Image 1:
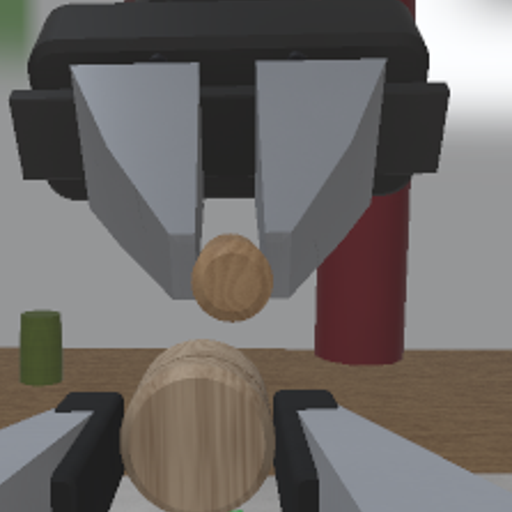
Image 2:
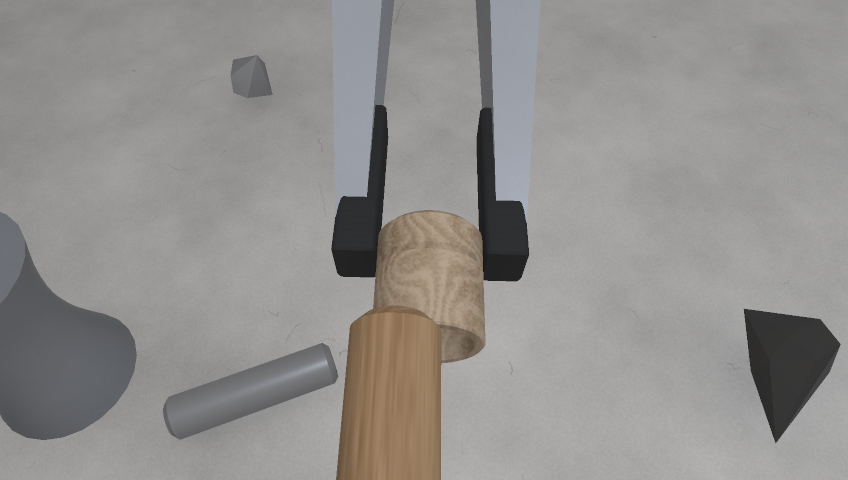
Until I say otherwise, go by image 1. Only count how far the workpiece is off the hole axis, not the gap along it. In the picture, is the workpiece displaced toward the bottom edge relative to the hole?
No
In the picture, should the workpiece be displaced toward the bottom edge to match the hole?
Yes
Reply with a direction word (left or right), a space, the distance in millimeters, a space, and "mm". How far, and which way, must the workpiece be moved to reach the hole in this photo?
left 5 mm
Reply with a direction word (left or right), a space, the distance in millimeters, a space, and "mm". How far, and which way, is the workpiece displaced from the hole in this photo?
right 5 mm
